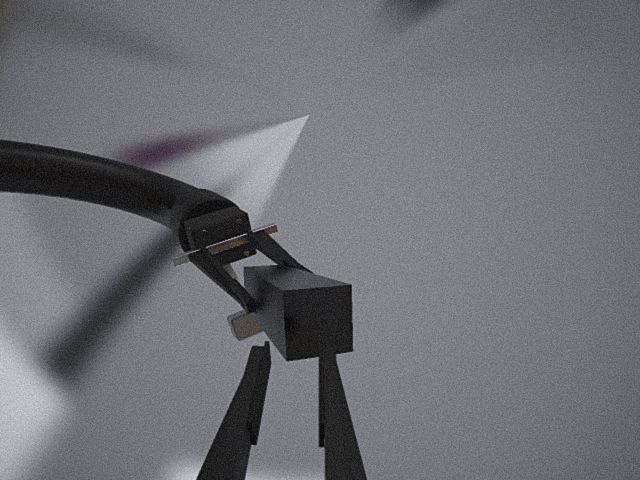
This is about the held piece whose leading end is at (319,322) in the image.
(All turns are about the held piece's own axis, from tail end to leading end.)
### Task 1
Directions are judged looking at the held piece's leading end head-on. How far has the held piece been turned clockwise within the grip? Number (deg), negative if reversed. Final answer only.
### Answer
16
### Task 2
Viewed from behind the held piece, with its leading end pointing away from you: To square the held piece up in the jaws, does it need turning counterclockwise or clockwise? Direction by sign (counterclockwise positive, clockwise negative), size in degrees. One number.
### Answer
-16
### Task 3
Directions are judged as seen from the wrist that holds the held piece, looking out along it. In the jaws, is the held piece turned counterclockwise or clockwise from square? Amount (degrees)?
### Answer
16° counterclockwise
